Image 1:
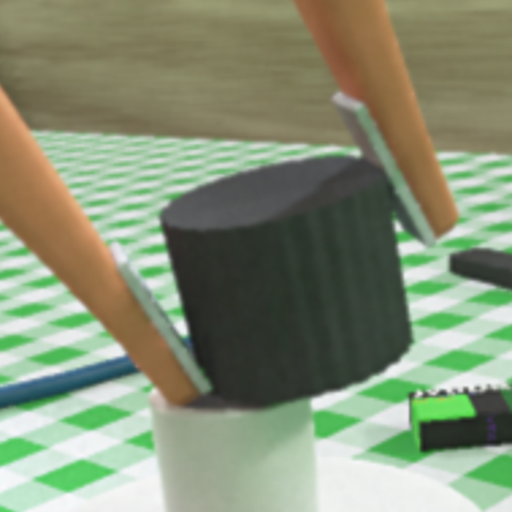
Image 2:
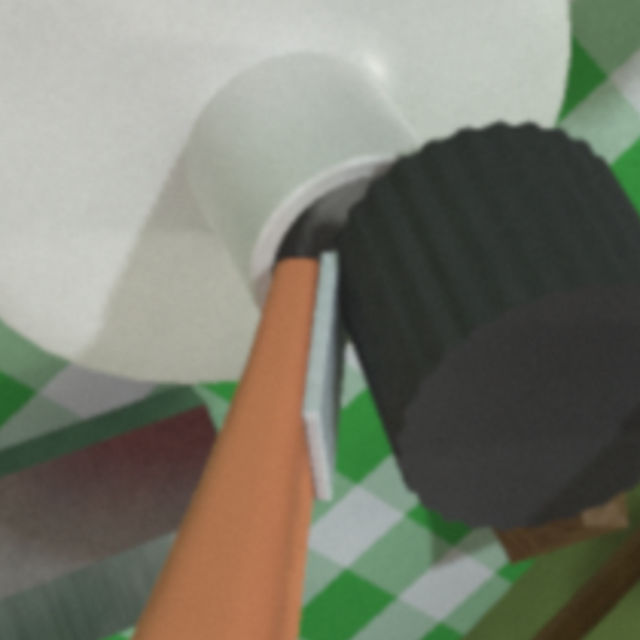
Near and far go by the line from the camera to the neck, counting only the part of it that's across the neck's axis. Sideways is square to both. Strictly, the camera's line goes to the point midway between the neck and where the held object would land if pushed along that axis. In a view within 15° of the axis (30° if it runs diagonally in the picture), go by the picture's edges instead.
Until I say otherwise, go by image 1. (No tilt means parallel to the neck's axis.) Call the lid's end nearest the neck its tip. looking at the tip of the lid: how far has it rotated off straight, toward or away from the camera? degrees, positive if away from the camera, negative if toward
+3°
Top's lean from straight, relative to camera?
3° toward the camera.
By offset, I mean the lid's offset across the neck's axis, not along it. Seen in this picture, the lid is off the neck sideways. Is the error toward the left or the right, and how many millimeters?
Toward the right, 10.4 mm
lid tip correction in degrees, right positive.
-7
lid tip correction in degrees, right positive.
-7
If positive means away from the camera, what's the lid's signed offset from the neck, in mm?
+0.8 mm
